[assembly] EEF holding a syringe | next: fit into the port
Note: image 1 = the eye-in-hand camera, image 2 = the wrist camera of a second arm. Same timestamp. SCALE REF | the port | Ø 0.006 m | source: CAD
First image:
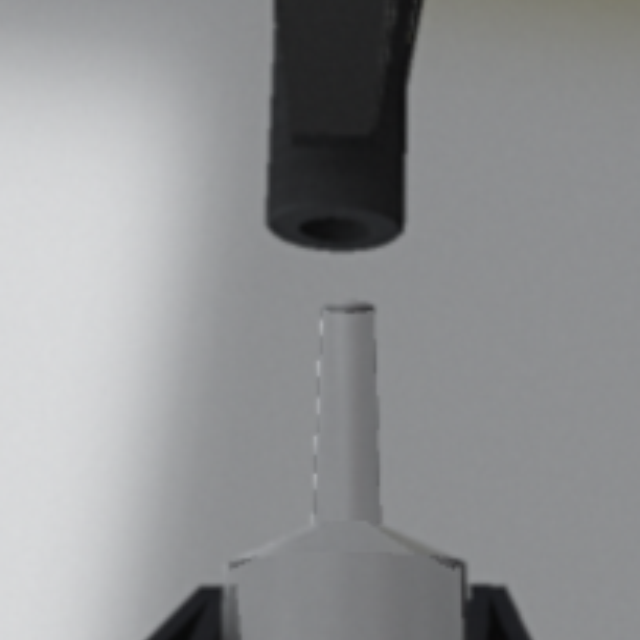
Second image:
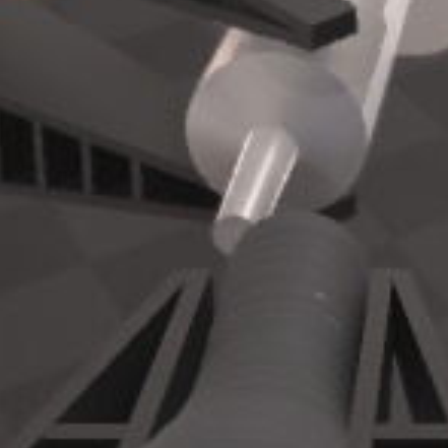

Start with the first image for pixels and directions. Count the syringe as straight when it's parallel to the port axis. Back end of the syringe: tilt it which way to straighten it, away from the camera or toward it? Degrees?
Toward the camera, 3°

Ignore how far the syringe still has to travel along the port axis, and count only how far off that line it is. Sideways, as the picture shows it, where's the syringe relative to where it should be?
Too far right

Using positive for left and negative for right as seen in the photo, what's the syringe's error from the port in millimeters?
-1.2 mm

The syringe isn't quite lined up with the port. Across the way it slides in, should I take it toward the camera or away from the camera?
away
